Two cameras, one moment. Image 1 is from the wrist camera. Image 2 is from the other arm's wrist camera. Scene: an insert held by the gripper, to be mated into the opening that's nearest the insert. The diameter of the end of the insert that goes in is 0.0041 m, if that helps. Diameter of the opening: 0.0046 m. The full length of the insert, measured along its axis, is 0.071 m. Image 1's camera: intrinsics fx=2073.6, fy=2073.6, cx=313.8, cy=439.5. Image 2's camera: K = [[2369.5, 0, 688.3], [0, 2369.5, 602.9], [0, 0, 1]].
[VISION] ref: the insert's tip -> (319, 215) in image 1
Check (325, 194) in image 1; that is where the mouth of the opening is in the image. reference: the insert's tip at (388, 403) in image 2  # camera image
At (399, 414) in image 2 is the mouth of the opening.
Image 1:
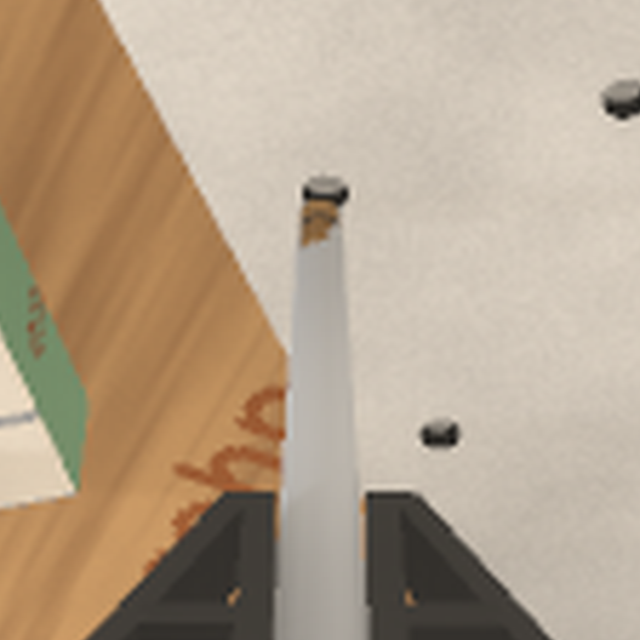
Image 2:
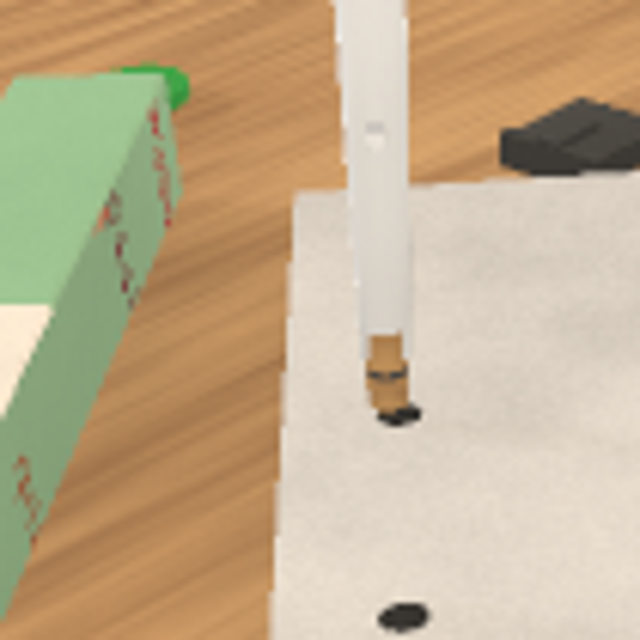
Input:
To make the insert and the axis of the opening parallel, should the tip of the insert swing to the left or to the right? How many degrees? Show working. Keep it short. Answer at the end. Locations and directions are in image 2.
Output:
Tip at (388, 403)
30 mm back along its center line: (375, 116)
If it were straight, that would be at (360, 128)
The difference has a component of 16.1 px to the right
At about 10.55 px/mm, that's 16.1 / 10.55 = 1.5 mm
Its tail end leans asin(1.5 / 30) = 3° that way, so its tip points to the left
So: 3 deg right
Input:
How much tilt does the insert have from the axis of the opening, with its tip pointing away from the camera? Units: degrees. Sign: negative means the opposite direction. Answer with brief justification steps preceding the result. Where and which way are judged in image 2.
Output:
If it were straight, the insert would be seen about 60° from end-on
It's seen about 66° from end-on
Its tail end leans 66 - 60 = 6° further from the camera, so its tip points nearer to the camera
So: -6
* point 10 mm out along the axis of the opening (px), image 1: (324, 253)
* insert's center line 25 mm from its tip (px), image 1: (319, 349)
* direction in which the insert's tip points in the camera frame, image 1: [0.00, -0.59, 0.80]
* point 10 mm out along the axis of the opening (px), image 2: (390, 328)
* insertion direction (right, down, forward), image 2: [0.02, 0.82, 0.57]
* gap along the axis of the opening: 2.0 mm
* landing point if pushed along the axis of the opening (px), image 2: (390, 419)
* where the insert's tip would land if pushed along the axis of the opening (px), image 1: (319, 204)
